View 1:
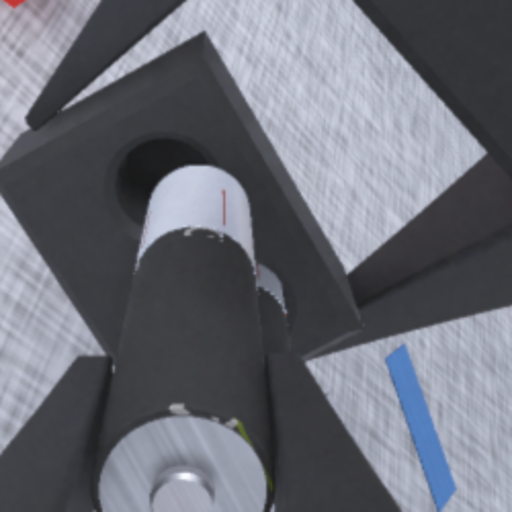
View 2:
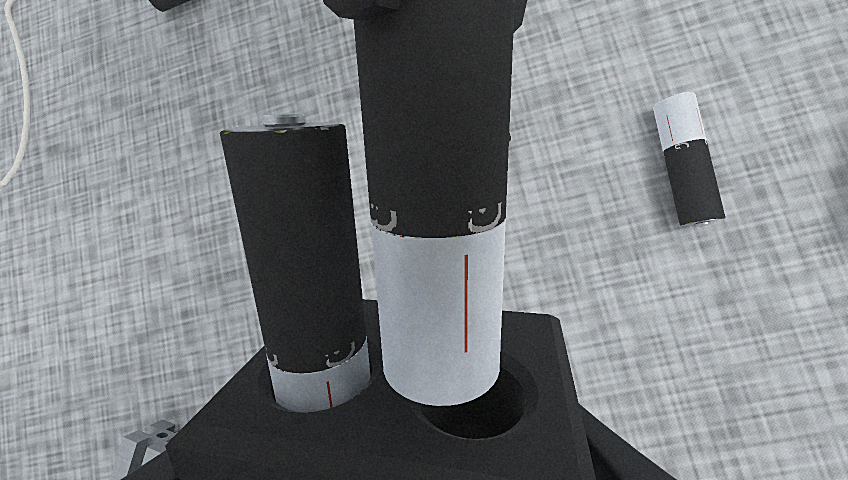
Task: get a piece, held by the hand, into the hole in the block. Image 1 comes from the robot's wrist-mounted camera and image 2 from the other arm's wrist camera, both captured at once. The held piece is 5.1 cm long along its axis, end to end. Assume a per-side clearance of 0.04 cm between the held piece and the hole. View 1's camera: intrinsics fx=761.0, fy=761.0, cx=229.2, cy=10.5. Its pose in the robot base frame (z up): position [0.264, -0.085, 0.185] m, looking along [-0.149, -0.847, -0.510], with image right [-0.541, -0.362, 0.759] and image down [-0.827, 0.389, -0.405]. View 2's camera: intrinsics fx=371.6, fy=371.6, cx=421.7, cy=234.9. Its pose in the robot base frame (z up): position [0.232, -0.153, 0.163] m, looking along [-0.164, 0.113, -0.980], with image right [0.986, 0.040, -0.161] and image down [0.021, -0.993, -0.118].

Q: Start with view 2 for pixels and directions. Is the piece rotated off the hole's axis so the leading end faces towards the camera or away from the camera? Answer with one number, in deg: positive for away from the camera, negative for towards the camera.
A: 0

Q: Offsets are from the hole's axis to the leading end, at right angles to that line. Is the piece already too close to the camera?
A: Yes

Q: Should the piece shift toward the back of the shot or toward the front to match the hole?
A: Toward the back

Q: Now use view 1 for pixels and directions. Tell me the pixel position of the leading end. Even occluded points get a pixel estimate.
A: (199, 212)

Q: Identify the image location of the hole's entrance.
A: (163, 189)

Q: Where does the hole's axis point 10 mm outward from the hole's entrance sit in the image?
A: (158, 218)

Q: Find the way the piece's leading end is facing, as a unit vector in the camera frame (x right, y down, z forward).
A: [-0.01, -0.17, 0.99]

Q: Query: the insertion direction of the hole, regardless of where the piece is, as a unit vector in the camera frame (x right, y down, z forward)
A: [-0.01, -0.17, 0.99]

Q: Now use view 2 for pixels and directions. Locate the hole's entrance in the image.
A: (470, 384)

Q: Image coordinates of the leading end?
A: (441, 364)

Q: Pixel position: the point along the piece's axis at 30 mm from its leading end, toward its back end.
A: (435, 110)

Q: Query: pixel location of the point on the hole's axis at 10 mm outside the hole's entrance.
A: (471, 322)

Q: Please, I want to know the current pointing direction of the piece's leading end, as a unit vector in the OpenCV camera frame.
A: [0.04, 0.94, 0.34]

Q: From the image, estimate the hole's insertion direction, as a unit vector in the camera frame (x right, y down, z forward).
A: [0.04, 0.94, 0.33]

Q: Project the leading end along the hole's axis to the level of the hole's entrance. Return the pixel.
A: (441, 405)

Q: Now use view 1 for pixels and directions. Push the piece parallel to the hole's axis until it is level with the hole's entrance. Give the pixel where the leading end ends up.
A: (200, 193)
